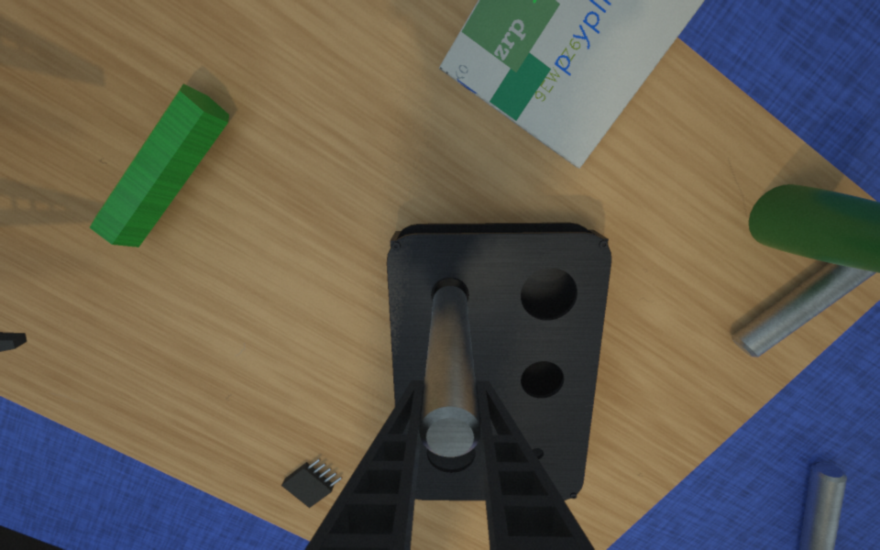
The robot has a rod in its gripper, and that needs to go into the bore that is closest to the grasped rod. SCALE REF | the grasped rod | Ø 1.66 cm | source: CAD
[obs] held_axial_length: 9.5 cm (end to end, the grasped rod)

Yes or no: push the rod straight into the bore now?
Yes. It's lined up and straight, so guide it straight in.

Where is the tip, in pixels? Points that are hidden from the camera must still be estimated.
(450, 300)

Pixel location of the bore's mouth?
(450, 295)

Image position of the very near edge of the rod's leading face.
(450, 288)

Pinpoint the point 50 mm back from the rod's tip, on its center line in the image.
(450, 351)

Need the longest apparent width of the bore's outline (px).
33 px

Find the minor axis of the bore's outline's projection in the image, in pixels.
31 px

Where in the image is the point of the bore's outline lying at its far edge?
(450, 310)

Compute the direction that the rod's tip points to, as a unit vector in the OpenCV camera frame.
[0.02, -0.31, 0.95]

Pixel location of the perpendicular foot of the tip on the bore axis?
(450, 300)

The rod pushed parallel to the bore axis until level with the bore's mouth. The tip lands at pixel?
(450, 295)
